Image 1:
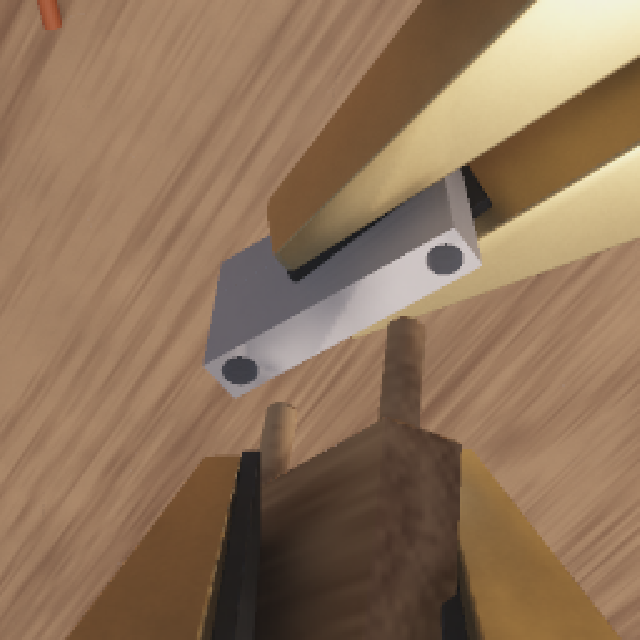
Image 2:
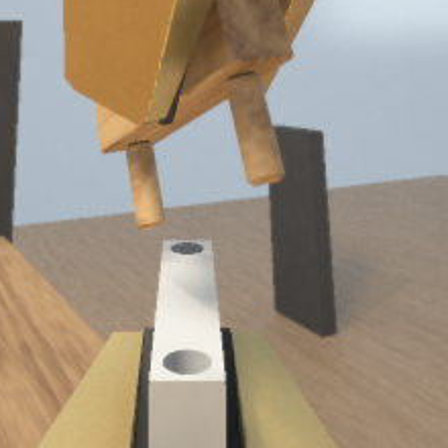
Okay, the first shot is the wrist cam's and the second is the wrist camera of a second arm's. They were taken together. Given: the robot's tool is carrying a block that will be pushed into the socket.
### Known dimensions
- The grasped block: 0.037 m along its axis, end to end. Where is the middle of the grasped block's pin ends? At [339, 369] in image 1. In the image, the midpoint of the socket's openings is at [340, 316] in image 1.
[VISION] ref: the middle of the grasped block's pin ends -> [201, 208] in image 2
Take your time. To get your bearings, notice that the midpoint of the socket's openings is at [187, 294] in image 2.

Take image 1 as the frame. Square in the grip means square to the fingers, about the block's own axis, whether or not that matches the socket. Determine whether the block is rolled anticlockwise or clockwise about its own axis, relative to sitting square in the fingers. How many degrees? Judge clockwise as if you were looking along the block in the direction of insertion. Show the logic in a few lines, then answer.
Across its leading end, its midline runs from [324, 363] to [354, 374]
Square in the fingers, that would run from [322, 366] to [355, 371]
So it's rolled about 27° clockwise
Answer: clockwise, 27 deg

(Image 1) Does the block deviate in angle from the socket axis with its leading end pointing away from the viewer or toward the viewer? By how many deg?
toward, 20 deg

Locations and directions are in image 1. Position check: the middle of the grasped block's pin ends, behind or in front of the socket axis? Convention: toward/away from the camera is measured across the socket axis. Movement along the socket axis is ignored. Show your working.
Image 1: leading end at [339, 369], socket at [340, 316]
Image 2: leading end at [201, 208], socket at [187, 294]
Let g be the gap along the axis, d the offset away from image 1's camera, and s the offset to the right in image 1
s ≈ -0.2 mm
In image 1 it looks 7.1 mm out along the axis: 0.71 g + 0.7 d = 7.1
In image 2 it looks 2.2 mm across the axis (right is positive): -0.83 d - 0.56 s = 2.2
Solving: g = 12.5 mm, d = -2.5 mm
Answer: in front

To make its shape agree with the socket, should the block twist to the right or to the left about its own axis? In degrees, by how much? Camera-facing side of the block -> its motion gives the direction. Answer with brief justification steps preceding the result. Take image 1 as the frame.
Across its leading end, its midline runs from [324, 363] to [354, 374]
Matched to the socket, that would run from [329, 362] to [348, 376]
So it's rolled about 27° to the left
Answer: right, 27 deg
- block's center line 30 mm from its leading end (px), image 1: [302, 625]
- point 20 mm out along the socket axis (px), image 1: [340, 427]
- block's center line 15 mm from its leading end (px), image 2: [182, 109]
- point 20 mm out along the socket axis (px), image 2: [187, 155]
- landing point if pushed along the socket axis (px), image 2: [201, 297]
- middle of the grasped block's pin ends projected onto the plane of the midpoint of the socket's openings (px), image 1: [339, 304]

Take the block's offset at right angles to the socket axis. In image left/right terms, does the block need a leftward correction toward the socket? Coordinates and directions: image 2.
Yes

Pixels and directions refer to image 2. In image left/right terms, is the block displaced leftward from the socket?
No
